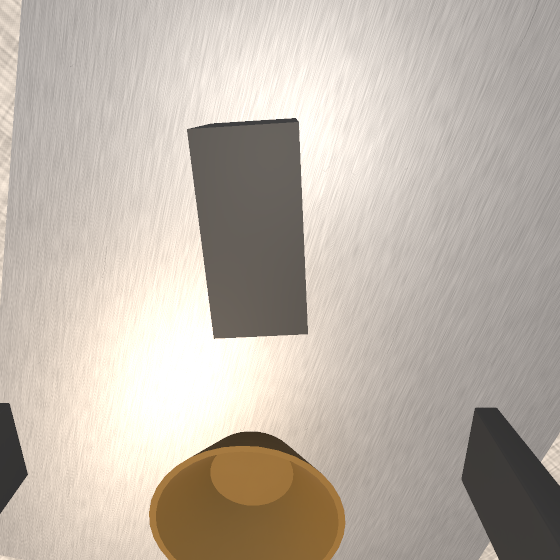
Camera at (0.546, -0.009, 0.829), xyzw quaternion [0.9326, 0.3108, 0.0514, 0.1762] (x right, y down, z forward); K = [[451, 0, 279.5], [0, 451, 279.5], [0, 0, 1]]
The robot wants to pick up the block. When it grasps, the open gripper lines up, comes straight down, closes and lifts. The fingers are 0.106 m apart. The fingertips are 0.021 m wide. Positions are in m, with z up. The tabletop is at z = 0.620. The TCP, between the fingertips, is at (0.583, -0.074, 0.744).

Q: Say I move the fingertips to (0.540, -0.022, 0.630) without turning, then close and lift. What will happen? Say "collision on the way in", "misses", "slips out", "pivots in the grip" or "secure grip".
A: secure grip

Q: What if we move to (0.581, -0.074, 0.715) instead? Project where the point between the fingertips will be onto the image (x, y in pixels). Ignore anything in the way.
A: (246, 371)

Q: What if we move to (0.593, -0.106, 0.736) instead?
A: (210, 516)

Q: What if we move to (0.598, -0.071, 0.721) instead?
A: (300, 407)

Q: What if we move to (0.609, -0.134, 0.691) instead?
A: (223, 478)
